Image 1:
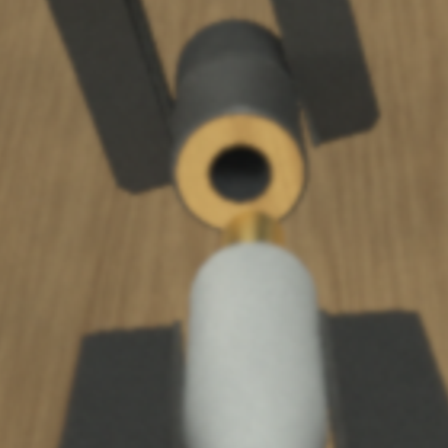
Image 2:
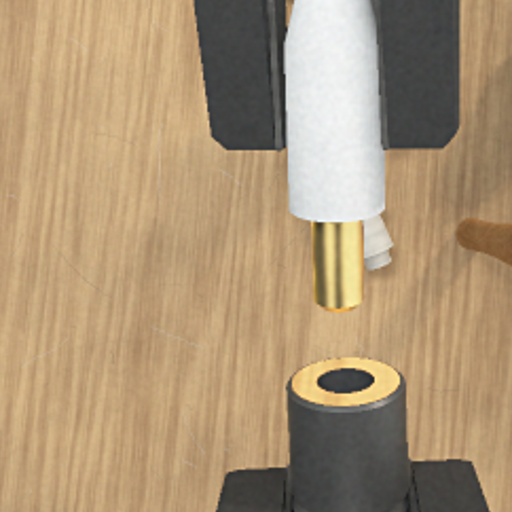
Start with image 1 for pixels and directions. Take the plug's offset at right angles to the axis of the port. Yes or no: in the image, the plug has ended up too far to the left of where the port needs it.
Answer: No
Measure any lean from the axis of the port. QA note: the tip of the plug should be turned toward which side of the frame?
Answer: Left
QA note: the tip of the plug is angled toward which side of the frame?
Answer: Right
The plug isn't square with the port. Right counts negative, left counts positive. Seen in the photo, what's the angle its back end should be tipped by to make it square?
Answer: -2°
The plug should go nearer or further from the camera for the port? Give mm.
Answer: Nearer, 2 mm.
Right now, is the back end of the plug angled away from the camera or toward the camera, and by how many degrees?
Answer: Toward the camera, 2 degrees
